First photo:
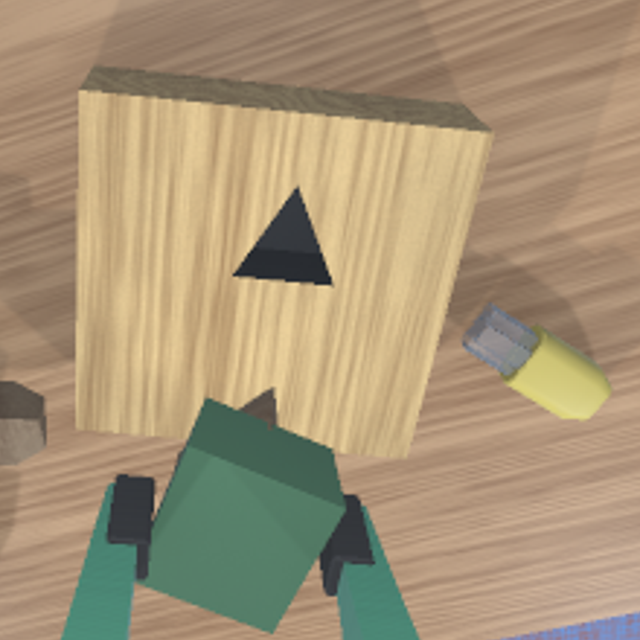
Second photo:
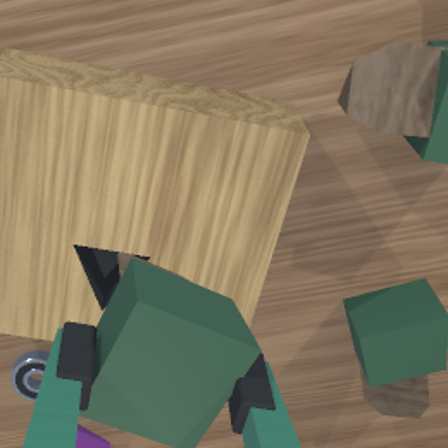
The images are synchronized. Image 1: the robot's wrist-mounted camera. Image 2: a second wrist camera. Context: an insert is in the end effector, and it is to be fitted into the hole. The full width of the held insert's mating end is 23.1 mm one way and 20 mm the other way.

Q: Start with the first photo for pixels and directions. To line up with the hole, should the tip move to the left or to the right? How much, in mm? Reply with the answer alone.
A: 12.7 mm right
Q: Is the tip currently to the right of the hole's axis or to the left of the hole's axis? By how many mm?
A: 12.7 mm left
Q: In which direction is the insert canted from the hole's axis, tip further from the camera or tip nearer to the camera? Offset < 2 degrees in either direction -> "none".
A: none
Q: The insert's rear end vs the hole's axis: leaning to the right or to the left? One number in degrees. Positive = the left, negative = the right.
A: +5
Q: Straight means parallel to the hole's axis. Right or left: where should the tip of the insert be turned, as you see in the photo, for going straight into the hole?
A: left
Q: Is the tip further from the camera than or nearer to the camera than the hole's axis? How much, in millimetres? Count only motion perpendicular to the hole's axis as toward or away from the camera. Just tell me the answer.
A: 18.6 mm further
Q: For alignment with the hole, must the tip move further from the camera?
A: No
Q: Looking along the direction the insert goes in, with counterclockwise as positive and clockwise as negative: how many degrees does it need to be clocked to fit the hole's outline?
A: 16°
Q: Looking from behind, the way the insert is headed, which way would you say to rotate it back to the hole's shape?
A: Counterclockwise.
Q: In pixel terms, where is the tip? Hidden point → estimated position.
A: [248, 425]
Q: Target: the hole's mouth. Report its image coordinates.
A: [287, 250]
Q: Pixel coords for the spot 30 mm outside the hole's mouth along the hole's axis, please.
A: [297, 298]
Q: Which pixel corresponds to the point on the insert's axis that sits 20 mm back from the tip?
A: [242, 473]
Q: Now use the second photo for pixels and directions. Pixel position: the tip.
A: [146, 278]
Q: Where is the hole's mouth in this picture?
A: [108, 271]
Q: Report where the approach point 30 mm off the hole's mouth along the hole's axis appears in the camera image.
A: [104, 321]
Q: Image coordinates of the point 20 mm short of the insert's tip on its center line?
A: [154, 320]
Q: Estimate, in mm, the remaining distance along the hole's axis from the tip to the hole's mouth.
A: 43.8 mm
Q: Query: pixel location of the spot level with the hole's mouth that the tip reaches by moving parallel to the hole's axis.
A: [145, 207]
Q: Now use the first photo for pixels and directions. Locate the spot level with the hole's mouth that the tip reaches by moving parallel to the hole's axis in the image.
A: [242, 339]
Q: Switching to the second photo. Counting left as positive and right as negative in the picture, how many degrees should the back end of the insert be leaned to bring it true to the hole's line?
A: 5°
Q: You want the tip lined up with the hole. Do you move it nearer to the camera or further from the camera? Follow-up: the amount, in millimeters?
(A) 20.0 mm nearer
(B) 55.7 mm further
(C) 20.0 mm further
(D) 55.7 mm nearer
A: C
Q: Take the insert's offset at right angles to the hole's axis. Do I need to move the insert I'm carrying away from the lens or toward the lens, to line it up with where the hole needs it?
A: I need to move it away from the lens.
